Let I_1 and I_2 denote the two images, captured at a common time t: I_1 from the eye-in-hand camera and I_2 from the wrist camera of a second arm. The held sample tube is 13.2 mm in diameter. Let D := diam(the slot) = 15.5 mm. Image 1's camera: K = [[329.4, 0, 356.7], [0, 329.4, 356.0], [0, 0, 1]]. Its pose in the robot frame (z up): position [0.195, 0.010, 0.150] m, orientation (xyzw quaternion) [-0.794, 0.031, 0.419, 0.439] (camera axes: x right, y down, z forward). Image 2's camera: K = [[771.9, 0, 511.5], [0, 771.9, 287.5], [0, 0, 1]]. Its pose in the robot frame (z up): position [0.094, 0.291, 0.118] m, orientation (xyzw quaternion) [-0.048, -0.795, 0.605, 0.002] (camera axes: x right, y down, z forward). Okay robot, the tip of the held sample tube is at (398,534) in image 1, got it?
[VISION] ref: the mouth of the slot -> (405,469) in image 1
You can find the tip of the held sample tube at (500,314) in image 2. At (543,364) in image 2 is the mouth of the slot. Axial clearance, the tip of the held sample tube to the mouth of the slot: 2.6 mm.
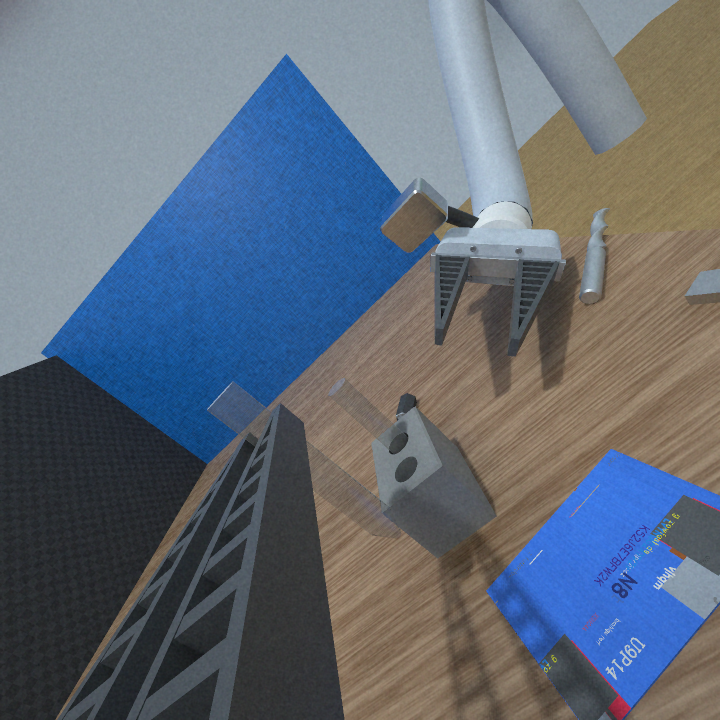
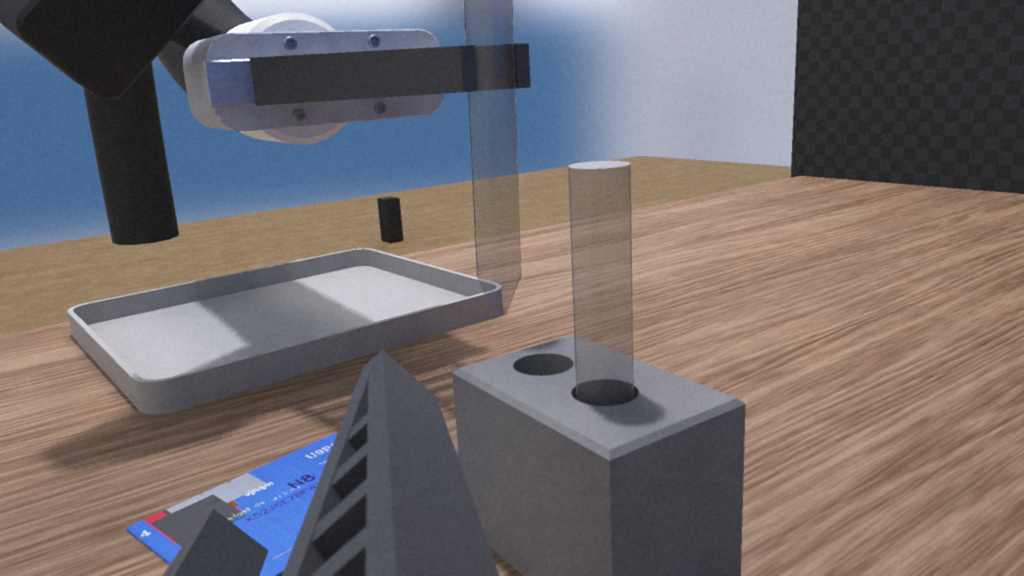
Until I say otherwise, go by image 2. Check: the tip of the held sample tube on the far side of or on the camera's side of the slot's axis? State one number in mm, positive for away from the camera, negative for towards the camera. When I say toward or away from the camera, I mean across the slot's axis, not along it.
35.8
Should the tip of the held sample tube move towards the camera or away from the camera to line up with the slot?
towards
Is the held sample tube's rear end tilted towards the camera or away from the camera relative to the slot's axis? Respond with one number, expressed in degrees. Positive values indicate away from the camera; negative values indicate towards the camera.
0.1
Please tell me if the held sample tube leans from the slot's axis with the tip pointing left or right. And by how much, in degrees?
1.2° left
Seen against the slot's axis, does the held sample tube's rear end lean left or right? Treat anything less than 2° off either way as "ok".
ok
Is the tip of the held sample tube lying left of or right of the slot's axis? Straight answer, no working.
left
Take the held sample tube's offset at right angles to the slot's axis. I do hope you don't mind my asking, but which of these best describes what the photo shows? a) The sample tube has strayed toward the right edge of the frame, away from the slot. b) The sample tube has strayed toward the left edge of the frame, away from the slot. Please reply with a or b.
b
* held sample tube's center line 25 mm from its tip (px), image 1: (357,502)
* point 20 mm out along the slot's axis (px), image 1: (380,446)
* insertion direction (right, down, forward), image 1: [0.69, 0.67, 0.26]
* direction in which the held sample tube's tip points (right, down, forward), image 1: [0.71, 0.66, 0.25]
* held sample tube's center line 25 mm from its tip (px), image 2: (497,232)
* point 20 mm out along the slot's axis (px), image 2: (539,288)
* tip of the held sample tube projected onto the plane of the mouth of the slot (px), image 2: (501,322)
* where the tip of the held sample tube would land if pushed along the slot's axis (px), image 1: (402,537)
